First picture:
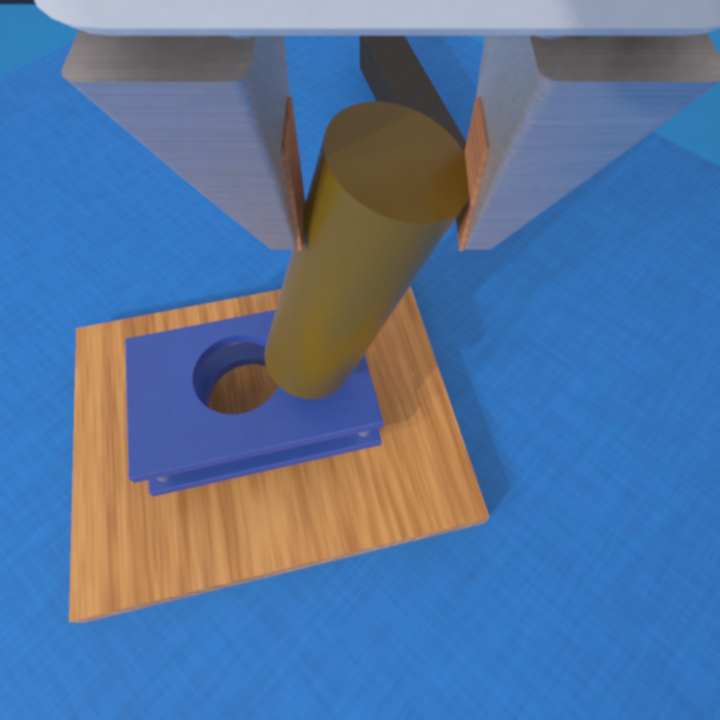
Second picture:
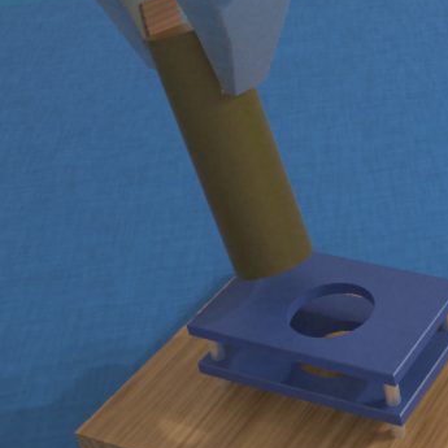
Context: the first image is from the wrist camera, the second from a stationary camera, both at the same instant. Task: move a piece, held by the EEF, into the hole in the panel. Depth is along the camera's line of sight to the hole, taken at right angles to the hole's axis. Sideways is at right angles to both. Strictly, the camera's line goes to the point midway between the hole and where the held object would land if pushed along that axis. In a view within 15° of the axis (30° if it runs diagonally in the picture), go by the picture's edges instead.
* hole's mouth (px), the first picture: (237, 373)
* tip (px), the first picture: (309, 357)
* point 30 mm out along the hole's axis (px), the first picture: (216, 327)
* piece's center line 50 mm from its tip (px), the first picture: (347, 274)
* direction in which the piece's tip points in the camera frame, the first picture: [-0.28, 0.41, 0.87]
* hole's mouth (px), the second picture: (331, 309)
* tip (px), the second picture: (274, 261)
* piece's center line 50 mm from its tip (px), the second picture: (227, 132)
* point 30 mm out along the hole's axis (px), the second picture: (317, 239)
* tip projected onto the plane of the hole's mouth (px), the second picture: (280, 285)
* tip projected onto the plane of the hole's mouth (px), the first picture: (311, 373)
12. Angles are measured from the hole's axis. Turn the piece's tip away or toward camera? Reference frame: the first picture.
toward
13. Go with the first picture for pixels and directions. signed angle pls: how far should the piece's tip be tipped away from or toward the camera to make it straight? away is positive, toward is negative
-8.6°
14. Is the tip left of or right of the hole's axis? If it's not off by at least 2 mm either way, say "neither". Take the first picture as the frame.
right
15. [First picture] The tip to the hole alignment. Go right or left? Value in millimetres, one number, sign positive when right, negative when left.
-24.5
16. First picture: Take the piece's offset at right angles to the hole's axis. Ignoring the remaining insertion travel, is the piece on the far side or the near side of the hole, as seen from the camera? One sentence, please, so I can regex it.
It is on the near side.
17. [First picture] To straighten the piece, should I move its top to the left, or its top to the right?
Top to the left
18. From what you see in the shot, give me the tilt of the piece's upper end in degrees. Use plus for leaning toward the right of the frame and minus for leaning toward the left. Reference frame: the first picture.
14.2°
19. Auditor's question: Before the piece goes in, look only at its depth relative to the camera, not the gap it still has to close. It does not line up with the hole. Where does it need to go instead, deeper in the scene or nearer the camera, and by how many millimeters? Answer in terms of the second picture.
Nearer the camera, 20.7 mm
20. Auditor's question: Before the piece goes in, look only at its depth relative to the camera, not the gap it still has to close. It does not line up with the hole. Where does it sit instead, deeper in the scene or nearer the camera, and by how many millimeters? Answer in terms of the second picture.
Deeper in the scene, 20.7 mm
